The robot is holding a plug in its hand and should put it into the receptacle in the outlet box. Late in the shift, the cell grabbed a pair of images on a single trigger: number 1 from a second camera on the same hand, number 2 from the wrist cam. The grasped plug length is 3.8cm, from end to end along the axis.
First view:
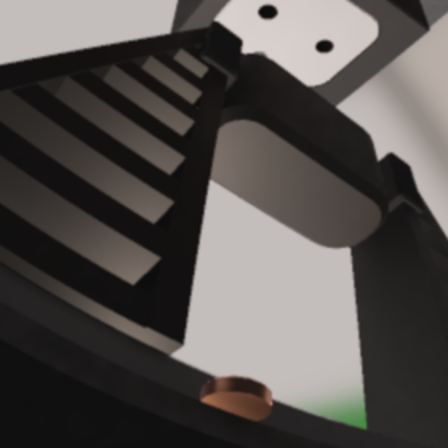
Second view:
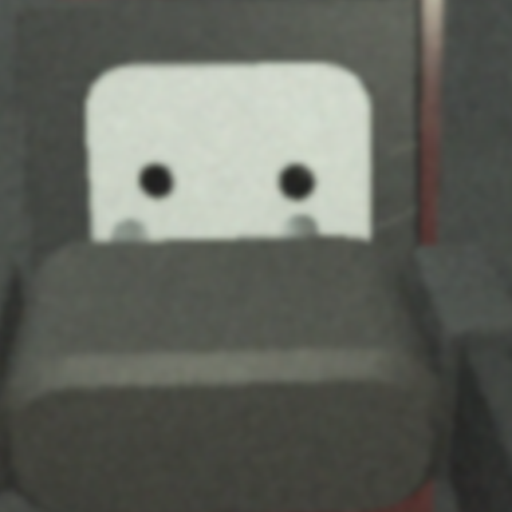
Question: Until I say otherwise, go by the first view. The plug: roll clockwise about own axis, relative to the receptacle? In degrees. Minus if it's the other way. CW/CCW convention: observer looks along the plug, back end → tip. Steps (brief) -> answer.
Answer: Across its tip, its midline runs from (252, 53) to (330, 112)
Matched to the receptacle, that would run from (251, 54) to (331, 111)
So it's rolled about 2° clockwise
=> 2
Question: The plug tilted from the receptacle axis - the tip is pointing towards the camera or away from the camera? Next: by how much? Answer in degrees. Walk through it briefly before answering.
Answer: If it were straight, the plug would be seen about 45° from end-on
It's seen about 28° from end-on
Its back end leans 45 - 28 = 17° towards the camera, so its tip points away from the camera
=> Away, 17 degrees
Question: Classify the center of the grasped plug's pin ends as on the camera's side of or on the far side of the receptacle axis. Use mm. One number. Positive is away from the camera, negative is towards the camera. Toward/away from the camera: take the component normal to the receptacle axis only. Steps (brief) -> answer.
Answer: The first view: tip at (292, 83), receptacle at (297, 29)
The second view: tip at (215, 231), receptacle at (225, 181)
Let g be the gap along the axis, d the offset away from the first view's camera, and s the offset to the right in the first view
s ≈ -1.8 mm
In the first view it looks 12.0 mm out along the axis: 0.64 g + 0.77 d + 0.01 s = 12.0
In the second view it looks 3.1 mm across the axis (right is positive): -1.0 d - 0.07 s = 3.1
Solving: g = 22.4 mm, d = -3.0 mm
=> -3.0
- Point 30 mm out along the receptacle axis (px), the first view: (301, 117)
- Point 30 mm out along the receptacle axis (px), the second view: (169, 239)
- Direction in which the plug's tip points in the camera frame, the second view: [0.00, -0.45, 0.89]
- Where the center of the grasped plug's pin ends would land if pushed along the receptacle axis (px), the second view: (249, 189)
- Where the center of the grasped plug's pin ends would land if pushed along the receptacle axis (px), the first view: (289, 21)
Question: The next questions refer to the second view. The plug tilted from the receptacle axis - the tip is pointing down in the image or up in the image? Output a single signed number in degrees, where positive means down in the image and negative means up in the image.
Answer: -13
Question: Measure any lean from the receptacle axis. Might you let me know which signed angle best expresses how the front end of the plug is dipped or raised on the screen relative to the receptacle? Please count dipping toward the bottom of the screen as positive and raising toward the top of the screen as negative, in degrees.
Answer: -13°
